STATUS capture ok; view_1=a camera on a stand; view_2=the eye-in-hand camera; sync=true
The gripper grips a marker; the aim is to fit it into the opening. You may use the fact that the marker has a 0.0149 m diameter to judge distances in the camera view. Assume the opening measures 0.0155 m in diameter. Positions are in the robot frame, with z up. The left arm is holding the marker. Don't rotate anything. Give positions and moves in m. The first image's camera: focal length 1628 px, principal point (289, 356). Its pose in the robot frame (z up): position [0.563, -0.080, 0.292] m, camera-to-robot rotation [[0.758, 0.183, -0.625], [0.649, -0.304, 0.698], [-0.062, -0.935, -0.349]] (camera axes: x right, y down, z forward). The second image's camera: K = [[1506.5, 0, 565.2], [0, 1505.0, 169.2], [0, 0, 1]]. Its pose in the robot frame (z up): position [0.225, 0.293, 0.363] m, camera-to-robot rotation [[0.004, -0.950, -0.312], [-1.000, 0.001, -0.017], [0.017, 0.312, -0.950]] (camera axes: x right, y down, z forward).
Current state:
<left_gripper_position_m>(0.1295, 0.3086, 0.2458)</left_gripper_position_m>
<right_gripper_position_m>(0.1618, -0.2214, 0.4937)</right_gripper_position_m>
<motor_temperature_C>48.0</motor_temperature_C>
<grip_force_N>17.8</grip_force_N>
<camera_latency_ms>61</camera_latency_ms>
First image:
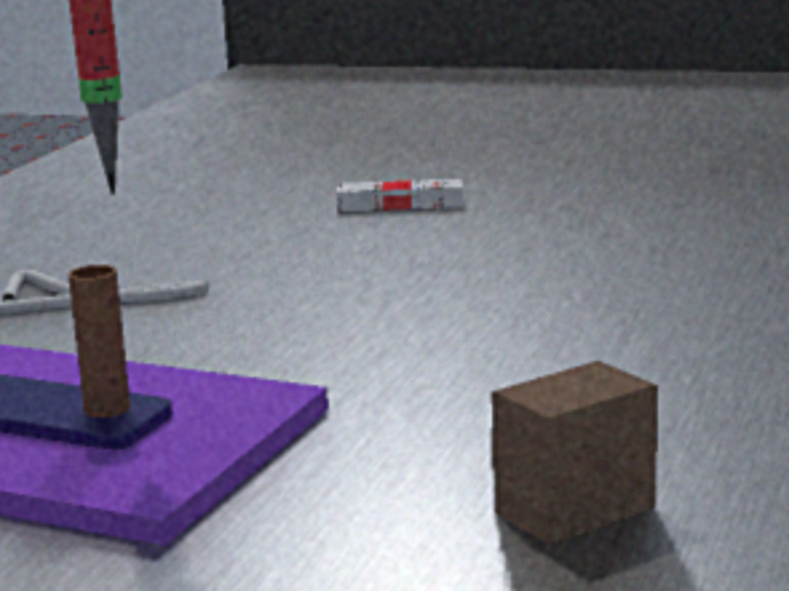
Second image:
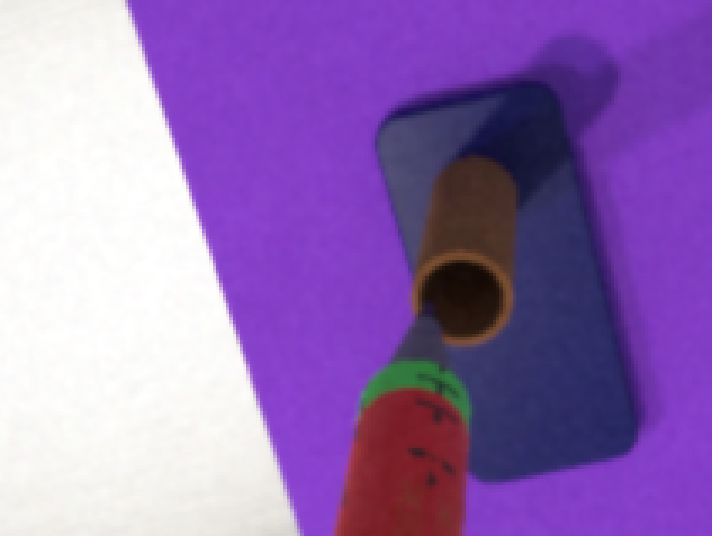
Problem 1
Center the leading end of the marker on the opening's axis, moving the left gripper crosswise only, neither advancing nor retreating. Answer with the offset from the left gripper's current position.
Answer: (-0.0119, -0.0036, 0.0000)

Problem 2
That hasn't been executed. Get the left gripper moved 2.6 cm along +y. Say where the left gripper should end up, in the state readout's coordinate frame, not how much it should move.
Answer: (0.1295, 0.3346, 0.2458)
